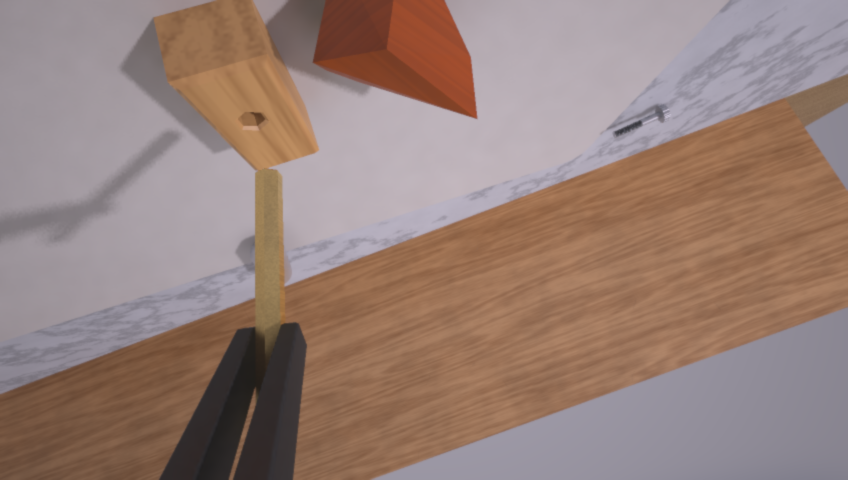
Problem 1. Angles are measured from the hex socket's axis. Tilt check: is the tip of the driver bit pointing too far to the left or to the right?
right

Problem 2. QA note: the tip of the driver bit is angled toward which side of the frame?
Right

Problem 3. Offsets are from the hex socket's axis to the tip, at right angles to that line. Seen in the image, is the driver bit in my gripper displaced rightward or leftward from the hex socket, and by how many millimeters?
Rightward, 1 mm

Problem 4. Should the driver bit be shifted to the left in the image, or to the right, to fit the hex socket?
It should be shifted to the left.

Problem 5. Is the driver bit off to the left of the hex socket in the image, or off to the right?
It's off to the right.

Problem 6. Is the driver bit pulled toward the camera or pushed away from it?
pulled

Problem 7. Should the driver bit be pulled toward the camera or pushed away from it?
pushed
